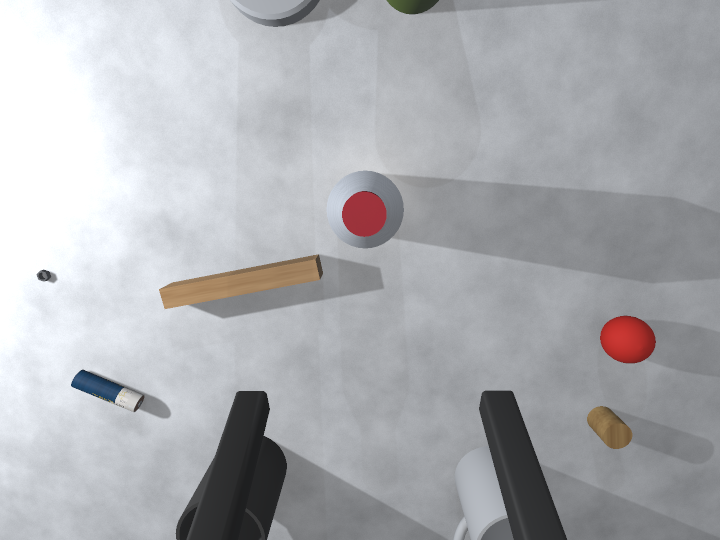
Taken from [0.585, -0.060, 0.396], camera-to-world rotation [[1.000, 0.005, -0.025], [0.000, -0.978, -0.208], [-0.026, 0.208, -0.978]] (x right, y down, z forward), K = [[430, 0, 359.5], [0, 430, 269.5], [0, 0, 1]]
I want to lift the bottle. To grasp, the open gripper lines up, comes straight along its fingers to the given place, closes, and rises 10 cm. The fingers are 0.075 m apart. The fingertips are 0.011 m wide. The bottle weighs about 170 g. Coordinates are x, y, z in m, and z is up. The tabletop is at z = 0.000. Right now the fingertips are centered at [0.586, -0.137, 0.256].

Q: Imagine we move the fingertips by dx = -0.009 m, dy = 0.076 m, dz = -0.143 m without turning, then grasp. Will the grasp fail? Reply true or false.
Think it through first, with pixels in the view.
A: Open fingertips: [301, 181] and [417, 179]
Their height above the table: 0.112 m
Way in: clear.
The fingers overlap it by 0.016 m from their tips.
They only catch its edge, so the first finger pushes it aside.
Answer: true

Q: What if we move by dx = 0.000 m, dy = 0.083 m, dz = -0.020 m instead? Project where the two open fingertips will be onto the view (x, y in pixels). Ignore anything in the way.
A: [271, 164] and [479, 161]

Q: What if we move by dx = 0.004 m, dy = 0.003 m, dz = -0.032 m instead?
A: [294, 356] and [470, 355]

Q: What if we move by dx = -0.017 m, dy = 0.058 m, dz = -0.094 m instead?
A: [273, 215] and [411, 213]

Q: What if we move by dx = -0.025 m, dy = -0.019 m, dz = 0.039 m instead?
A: [149, 531] and [417, 533]

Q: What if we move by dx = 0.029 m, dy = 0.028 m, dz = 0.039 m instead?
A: [342, 377] and [642, 376]

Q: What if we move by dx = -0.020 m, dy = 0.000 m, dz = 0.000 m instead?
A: [213, 399] and [422, 399]

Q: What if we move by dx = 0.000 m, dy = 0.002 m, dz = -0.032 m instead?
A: [285, 359] and [461, 358]

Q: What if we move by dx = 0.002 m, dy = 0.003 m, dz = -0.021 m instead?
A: [285, 366] and [472, 366]
